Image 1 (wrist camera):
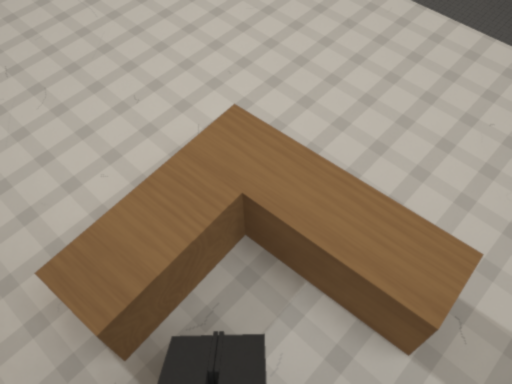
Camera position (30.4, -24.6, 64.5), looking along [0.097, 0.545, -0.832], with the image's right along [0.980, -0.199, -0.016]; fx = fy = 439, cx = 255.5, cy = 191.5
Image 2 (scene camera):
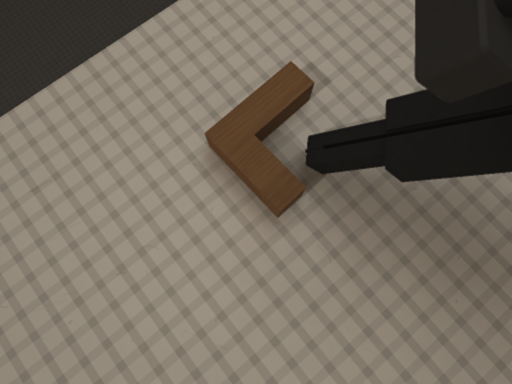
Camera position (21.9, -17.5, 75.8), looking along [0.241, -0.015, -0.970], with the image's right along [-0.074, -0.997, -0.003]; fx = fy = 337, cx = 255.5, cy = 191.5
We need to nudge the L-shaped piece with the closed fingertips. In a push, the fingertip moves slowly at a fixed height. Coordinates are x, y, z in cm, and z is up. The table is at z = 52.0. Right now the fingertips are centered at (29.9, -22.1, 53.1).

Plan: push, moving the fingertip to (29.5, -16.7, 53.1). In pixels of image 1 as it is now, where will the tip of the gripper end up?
(183, 192)

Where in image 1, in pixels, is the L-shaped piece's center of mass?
(255, 231)

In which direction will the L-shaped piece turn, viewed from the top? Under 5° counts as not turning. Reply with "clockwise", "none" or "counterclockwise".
clockwise
